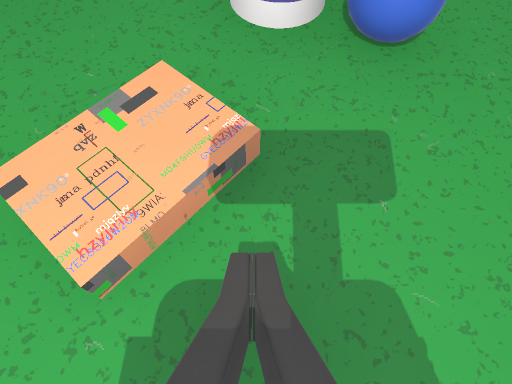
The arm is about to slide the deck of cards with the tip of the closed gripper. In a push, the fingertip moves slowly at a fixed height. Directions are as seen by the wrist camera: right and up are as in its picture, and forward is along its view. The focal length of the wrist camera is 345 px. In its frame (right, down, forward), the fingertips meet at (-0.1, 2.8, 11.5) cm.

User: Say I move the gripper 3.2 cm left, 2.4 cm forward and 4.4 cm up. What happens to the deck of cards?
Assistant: It slides, and turns counterclockwise by about 25° (seen from above).
